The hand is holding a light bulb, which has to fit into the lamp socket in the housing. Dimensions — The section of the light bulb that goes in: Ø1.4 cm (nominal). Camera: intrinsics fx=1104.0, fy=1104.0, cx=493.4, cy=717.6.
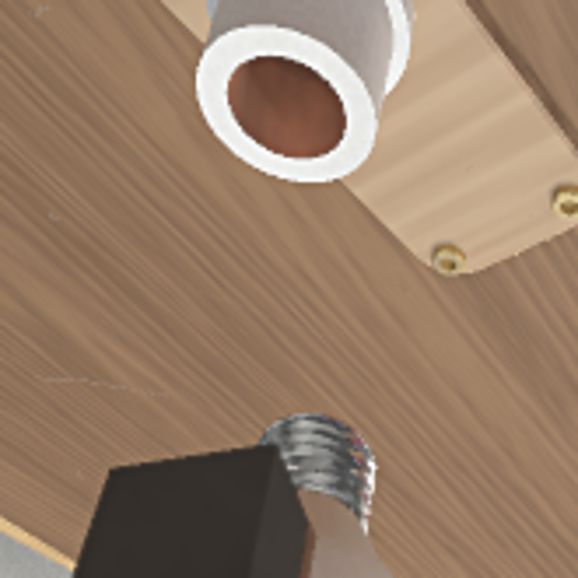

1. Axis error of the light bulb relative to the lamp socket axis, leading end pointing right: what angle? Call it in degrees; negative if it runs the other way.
0
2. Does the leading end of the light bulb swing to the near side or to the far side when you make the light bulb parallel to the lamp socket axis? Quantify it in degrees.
Near side, 20 degrees
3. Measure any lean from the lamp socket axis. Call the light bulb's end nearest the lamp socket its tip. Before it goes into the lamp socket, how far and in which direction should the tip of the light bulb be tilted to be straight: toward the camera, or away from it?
20° toward the camera
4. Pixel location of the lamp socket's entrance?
(287, 109)
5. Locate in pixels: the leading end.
(315, 459)
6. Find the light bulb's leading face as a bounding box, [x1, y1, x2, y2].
[257, 410, 374, 505]
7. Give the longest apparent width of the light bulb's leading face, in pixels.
119 px
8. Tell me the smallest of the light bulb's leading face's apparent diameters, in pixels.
93 px
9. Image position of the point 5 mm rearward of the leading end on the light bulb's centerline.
(311, 487)
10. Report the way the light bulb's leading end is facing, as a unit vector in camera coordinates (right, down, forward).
[0.00, -0.77, 0.63]
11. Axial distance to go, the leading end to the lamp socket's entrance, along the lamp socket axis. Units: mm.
47 mm
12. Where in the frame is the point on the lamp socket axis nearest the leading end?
(208, 423)
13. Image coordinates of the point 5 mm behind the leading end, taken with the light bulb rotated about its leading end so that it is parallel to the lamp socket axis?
(307, 497)
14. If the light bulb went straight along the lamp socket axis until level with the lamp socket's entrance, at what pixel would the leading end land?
(380, 152)
